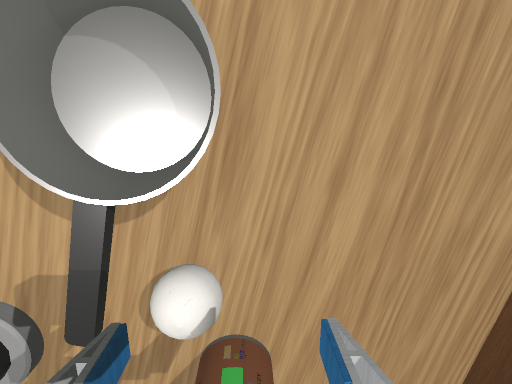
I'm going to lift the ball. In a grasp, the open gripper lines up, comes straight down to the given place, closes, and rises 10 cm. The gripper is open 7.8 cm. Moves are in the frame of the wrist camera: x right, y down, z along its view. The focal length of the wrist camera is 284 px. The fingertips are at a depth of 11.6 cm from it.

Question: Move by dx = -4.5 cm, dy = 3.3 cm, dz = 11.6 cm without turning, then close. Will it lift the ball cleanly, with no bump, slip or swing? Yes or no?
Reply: Yes

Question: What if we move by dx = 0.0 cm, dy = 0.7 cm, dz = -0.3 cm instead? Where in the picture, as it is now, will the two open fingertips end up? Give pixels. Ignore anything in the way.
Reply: (125, 362) and (321, 357)

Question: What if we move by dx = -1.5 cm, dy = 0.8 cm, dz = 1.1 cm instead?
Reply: (106, 343) and (281, 339)

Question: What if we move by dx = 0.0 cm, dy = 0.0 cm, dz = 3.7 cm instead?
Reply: (159, 303) and (304, 301)

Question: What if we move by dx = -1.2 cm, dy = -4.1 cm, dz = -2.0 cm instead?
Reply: (68, 247) and (299, 244)
